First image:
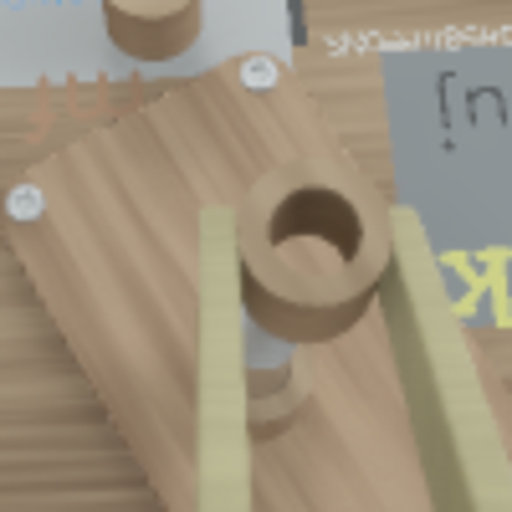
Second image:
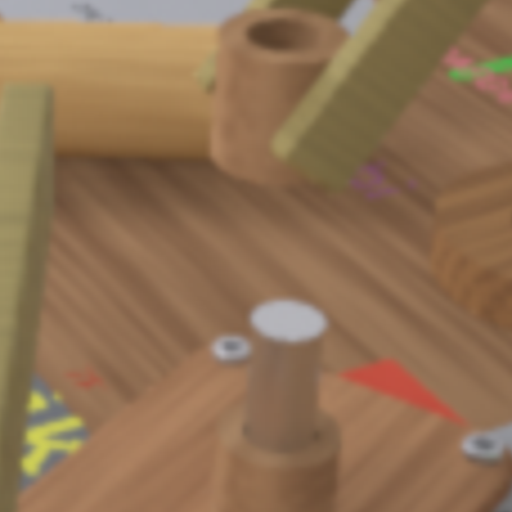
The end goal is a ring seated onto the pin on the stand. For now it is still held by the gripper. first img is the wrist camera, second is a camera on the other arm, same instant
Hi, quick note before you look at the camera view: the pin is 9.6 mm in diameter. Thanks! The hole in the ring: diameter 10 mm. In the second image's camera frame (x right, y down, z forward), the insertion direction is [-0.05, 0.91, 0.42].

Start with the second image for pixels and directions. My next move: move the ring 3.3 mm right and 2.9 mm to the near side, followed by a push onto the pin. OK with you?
Yes. It's already straight, so go ahead.
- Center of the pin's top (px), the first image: (262, 333)
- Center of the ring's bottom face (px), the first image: (305, 276)
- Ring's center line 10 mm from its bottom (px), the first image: (311, 250)
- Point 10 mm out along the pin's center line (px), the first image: (265, 314)
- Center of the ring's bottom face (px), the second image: (275, 156)
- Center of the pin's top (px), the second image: (288, 320)
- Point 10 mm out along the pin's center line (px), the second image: (293, 254)
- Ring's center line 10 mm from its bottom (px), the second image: (281, 86)
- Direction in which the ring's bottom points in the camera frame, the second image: [-0.05, 0.91, 0.42]
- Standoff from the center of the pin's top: 22.3 mm
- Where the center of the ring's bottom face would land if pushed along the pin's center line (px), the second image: (264, 306)
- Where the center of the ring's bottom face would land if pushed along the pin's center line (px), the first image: (294, 324)

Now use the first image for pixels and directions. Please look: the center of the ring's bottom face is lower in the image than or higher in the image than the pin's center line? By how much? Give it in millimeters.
1.3 mm higher
